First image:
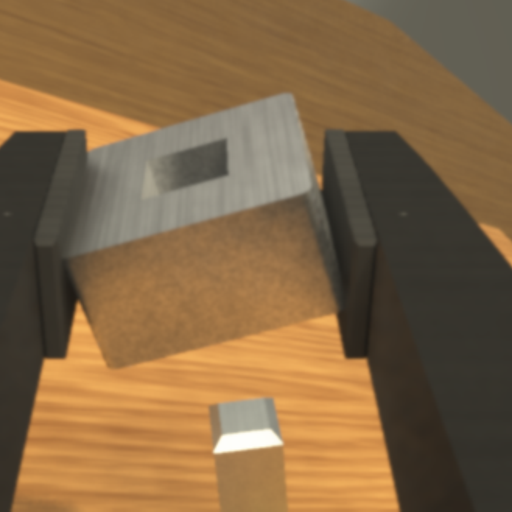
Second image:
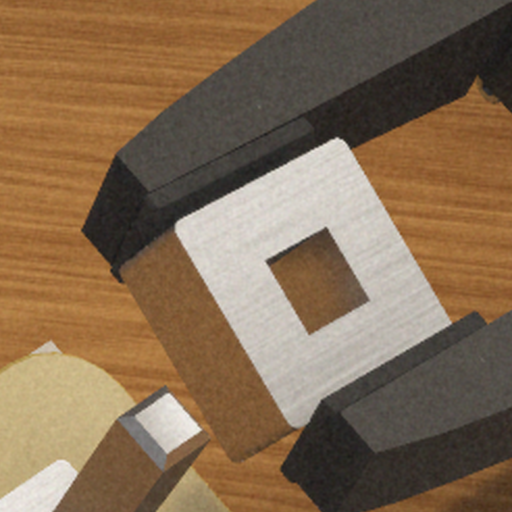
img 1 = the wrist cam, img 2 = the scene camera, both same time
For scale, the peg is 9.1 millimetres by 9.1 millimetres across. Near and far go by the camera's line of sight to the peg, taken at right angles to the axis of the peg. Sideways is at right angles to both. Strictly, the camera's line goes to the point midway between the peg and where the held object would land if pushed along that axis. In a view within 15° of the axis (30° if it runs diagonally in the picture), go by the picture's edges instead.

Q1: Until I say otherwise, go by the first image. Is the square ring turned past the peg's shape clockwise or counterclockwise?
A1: clockwise

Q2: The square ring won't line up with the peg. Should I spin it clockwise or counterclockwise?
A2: Spin it 4° counterclockwise.

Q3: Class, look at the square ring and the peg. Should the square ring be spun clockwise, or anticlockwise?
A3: anticlockwise

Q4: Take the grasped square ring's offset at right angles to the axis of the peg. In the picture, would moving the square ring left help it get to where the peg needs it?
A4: No

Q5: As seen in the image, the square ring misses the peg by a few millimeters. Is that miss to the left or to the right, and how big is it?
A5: To the left, 1 mm

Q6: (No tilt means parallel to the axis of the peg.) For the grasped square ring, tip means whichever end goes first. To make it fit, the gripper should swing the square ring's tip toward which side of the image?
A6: Left

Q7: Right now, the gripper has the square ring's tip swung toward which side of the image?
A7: Right

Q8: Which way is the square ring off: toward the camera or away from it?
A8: Toward the camera, 3 mm.

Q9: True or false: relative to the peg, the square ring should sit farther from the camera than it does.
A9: True

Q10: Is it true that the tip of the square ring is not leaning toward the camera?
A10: No

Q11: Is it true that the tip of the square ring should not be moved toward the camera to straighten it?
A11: Yes

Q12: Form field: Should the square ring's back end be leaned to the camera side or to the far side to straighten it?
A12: The back end should be leaned 2° to the camera side.
